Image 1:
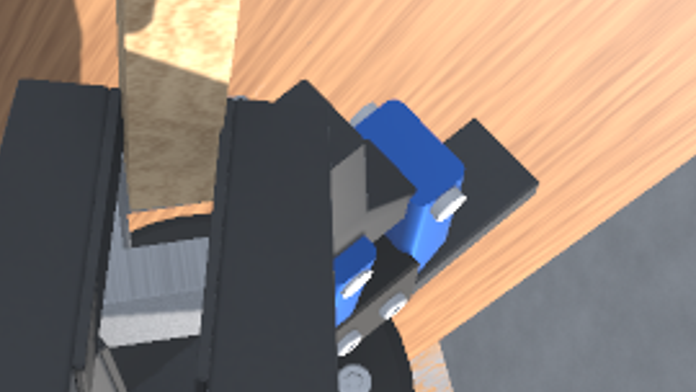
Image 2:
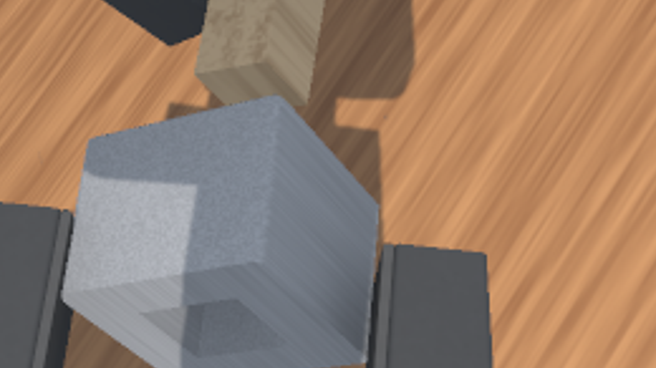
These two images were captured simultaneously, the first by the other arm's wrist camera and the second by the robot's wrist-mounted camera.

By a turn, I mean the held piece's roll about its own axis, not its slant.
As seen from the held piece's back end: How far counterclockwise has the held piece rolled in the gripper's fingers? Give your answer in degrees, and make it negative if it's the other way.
31.1
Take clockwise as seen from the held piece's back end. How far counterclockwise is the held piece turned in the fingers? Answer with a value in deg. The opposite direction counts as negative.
31.1
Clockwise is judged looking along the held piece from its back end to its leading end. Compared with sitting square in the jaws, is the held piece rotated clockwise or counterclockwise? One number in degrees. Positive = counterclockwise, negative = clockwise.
31.1
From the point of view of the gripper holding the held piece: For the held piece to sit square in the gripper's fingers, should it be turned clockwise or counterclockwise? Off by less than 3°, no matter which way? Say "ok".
Clockwise
